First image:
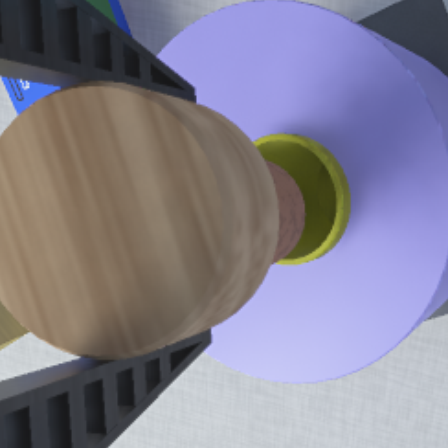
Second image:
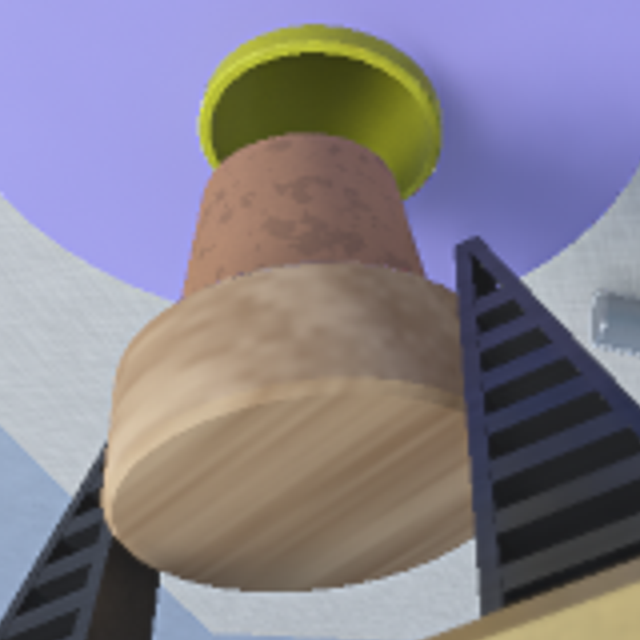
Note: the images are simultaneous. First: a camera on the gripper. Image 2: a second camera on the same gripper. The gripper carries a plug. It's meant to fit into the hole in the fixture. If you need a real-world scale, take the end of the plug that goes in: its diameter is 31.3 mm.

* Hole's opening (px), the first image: (282, 200)
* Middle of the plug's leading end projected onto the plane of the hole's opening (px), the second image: (308, 145)
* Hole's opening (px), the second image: (320, 139)
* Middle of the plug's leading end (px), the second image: (300, 201)
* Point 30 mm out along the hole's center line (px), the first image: (185, 214)
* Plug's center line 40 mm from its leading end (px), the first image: (100, 221)

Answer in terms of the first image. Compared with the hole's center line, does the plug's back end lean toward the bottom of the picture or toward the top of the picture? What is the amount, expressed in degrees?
Up, 4°

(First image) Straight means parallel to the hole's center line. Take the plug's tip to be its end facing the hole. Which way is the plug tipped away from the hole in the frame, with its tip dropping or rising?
dropping
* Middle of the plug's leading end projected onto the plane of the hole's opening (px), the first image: (283, 208)

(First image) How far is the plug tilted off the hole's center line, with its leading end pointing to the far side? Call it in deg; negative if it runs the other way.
8
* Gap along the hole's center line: 11 mm
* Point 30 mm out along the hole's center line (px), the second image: (299, 311)
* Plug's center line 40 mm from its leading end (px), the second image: (317, 496)
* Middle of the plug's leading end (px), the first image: (252, 213)

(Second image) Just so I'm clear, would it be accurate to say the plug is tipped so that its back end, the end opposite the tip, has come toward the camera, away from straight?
No

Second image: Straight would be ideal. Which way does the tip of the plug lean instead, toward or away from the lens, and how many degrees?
Toward the lens, 3°
